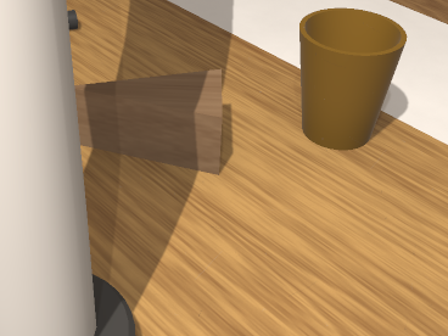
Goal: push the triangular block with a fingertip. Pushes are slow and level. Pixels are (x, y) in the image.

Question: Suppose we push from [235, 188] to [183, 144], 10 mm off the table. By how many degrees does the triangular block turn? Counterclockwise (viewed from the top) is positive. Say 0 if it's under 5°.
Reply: 26
